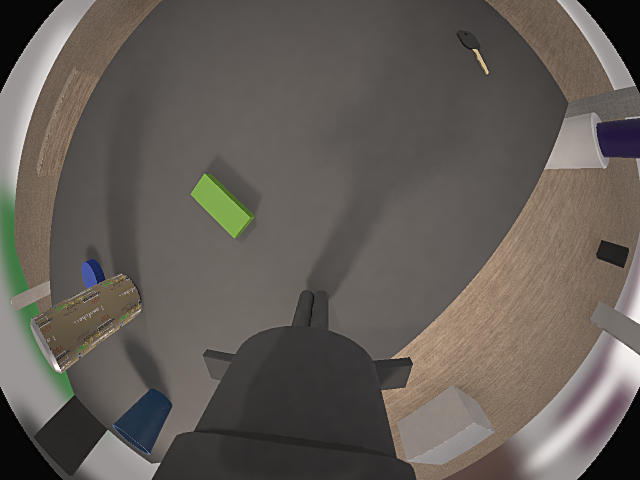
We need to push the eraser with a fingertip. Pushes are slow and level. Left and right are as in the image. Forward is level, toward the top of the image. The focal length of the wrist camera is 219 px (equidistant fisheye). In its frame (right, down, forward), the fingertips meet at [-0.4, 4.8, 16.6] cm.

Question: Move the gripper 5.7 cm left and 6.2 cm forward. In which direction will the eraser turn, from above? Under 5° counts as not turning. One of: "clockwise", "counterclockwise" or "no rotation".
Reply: no rotation

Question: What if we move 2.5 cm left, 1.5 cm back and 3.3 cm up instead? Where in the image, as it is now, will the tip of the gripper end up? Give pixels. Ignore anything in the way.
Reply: [275, 339]

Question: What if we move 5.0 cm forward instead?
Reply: [313, 238]

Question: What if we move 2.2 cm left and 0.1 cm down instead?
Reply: [286, 299]

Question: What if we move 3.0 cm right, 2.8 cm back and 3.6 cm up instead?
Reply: [355, 358]

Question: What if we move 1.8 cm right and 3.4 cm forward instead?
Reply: [338, 260]

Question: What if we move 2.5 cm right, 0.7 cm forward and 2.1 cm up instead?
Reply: [349, 306]
